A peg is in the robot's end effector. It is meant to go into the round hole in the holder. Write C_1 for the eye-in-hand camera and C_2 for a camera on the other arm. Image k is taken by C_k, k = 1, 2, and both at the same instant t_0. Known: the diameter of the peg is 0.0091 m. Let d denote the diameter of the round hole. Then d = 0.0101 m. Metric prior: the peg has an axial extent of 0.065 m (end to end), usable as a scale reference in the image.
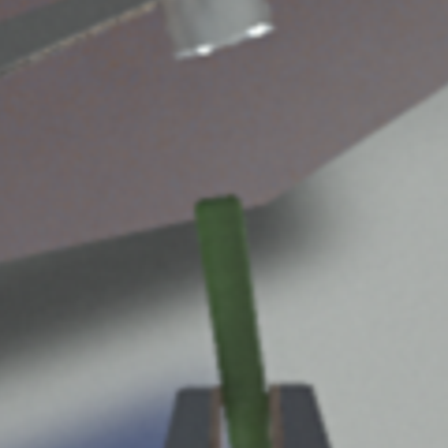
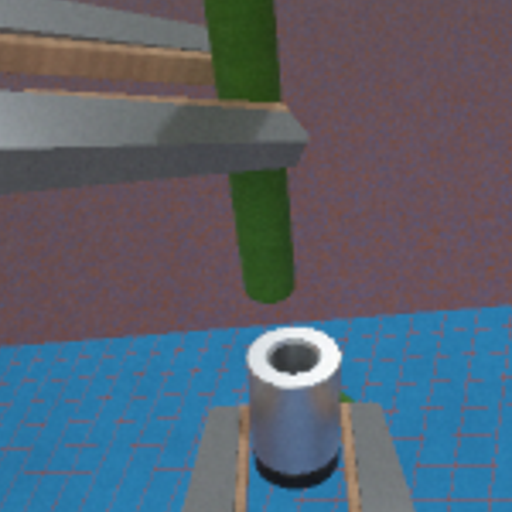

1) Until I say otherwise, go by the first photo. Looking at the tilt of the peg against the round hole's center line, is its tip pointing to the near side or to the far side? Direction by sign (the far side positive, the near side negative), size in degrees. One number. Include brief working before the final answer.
If it were straight, the peg would be seen about 95° from end-on
It's seen about 89° from end-on
Its rear end leans 95 - 89 = 6° to the near side, so its tip points to the far side
Final answer: 6

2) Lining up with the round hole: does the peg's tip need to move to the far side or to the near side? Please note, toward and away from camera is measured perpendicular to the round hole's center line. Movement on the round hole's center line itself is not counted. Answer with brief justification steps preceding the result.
The first photo: tip at (216, 196), round hole at (224, 43)
The second photo: tip at (270, 288), round hole at (293, 355)
Let g be the gap along the axis, d the offset away from the first photo's camera, and s the offset to the right in the first photo
s ≈ -9.5 mm
In the first photo it looks 25.9 mm out along the axis: 1.0 g + 0.04 d = 25.9
In the second photo it looks -3.8 mm across the axis (right is positive): 0.88 d - 0.47 s = -3.8
Solving: g = 26.3 mm, d = -9.4 mm
Final answer: far side
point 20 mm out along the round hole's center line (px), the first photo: (253, 147)
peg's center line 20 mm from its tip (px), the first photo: (231, 301)
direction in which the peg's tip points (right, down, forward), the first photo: [-0.14, -0.98, -0.16]
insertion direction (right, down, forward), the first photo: [-0.28, -0.92, -0.28]
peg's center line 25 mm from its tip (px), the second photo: (258, 175)
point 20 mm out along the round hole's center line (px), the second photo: (291, 276)
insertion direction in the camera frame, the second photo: [0.01, 0.73, 0.69]
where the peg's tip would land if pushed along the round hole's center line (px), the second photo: (275, 398)
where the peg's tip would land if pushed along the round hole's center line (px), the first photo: (174, 55)
